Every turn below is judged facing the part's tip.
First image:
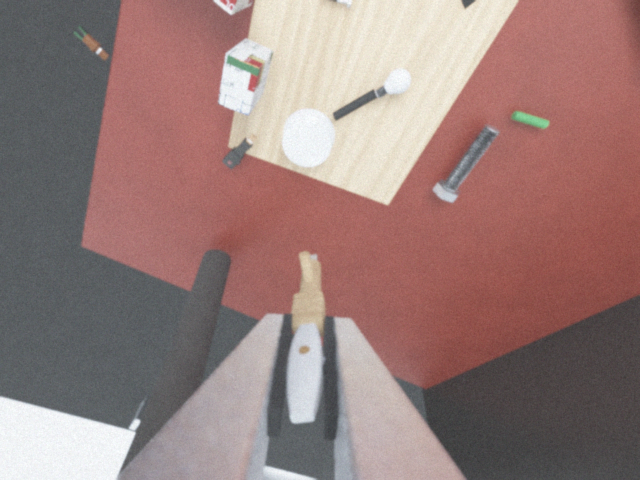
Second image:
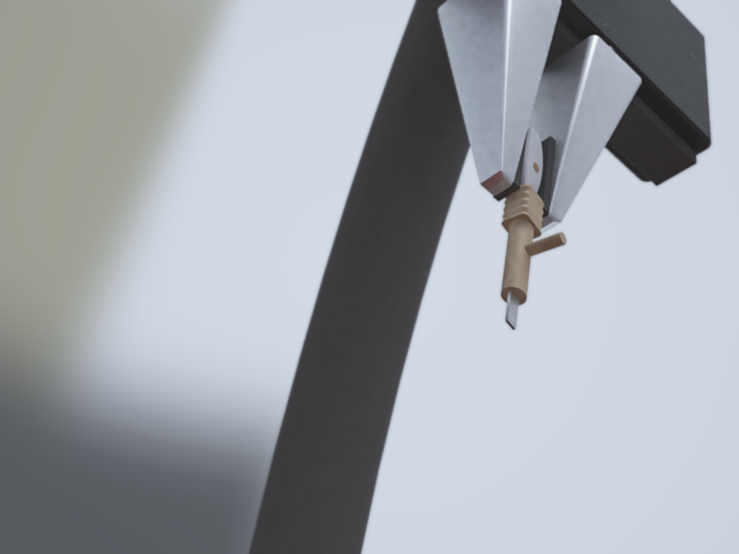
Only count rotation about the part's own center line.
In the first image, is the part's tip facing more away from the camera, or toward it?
Away
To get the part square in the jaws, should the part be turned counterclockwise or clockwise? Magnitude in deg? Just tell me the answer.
Counterclockwise, 12°
